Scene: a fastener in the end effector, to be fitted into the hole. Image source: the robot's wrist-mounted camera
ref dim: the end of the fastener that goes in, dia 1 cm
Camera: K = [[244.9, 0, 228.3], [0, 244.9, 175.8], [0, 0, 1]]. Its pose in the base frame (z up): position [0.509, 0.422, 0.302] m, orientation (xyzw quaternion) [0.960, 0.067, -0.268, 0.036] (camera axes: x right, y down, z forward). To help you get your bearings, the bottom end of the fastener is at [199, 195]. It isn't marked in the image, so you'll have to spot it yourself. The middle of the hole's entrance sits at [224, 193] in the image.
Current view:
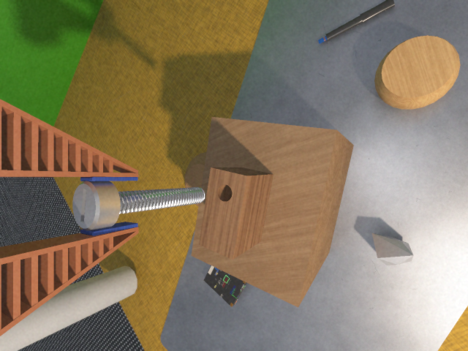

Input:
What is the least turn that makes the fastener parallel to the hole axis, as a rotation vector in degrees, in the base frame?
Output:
[2, 2, 0]
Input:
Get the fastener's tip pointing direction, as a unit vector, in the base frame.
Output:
[0.04, -0.03, -1.00]
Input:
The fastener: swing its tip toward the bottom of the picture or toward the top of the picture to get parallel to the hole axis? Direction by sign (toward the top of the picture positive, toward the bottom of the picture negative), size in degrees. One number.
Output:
2
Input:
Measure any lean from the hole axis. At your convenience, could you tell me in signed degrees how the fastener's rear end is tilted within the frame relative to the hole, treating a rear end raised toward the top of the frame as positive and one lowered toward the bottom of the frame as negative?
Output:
+2°
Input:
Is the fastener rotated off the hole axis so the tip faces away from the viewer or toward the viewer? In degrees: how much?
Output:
Toward, 1 degree
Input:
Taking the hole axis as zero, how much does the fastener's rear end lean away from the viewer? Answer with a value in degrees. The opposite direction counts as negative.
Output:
1
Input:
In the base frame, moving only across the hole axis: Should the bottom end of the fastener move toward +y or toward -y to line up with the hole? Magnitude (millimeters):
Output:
+y, 2 mm
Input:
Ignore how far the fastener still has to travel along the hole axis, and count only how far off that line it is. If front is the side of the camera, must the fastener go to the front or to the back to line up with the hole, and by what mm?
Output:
To the front, 11 mm.
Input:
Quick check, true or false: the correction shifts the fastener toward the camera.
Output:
True
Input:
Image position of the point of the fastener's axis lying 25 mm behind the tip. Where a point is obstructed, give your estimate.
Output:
[168, 198]
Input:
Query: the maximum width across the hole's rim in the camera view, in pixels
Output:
17 px
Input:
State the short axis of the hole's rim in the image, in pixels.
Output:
14 px
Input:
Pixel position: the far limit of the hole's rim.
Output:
[217, 194]
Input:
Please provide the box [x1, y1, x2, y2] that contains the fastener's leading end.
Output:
[193, 187, 205, 202]
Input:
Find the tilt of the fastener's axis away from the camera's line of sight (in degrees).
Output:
40 degrees
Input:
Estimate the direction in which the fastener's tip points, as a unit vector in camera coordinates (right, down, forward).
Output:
[0.55, 0.00, 0.84]
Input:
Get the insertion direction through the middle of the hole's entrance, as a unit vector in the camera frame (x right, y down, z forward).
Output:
[0.52, -0.03, 0.85]
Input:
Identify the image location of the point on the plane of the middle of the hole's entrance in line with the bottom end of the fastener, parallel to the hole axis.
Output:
[209, 193]
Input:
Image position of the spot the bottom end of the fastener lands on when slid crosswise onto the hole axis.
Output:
[214, 194]
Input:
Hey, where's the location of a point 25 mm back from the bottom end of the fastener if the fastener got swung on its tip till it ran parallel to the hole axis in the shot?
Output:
[169, 199]
